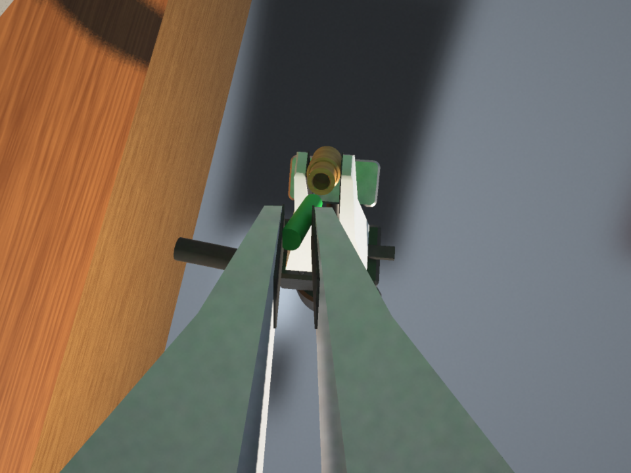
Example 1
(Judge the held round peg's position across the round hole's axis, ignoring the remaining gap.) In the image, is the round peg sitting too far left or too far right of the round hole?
Left

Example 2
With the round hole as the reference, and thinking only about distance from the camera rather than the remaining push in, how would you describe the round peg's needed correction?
Further from the camera

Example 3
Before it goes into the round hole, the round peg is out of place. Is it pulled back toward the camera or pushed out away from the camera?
Pulled back

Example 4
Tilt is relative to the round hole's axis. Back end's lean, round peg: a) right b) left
b

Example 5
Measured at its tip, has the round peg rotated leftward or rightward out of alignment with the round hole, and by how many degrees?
Rightward, 6°

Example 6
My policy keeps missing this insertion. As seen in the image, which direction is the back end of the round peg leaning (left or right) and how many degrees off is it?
Left, 6 degrees
